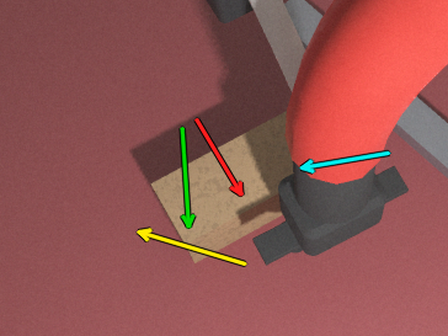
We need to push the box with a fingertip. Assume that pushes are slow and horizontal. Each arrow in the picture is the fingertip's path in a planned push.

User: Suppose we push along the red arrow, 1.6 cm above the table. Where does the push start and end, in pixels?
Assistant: From (196, 119) to (241, 193)

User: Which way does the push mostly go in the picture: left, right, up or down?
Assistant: down

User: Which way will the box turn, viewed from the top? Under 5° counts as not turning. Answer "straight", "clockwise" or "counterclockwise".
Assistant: straight
